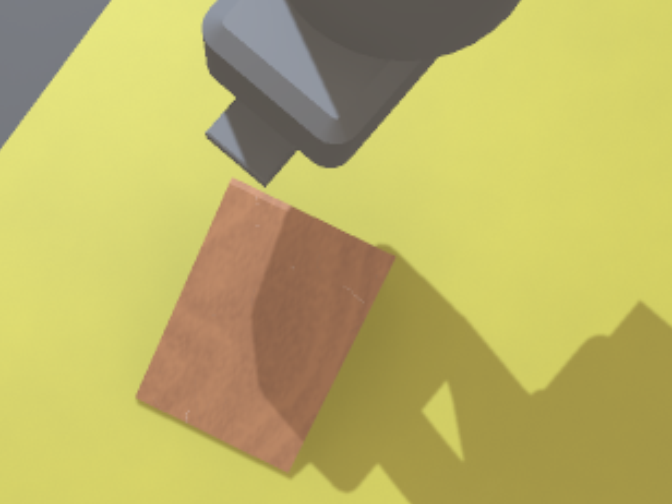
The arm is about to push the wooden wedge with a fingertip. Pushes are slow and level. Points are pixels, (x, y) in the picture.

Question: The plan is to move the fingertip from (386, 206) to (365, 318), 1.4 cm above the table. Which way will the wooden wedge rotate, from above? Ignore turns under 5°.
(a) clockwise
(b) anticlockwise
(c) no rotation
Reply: a
